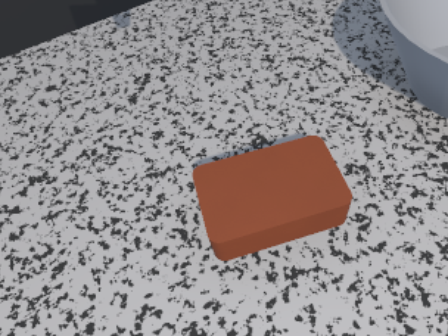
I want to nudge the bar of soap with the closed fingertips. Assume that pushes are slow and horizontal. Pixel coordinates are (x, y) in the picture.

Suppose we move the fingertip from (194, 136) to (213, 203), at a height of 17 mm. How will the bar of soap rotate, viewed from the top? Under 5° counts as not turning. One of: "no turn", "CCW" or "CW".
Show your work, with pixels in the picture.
In the picture, it goes mostly down.
The center of mass is at (270, 195). Projected to the push's height, it's at (270, 189).
The push's line passes left of the center of mass.
Pushing down, left of the center of mass, turns it counterclockwise.
Answer: CCW
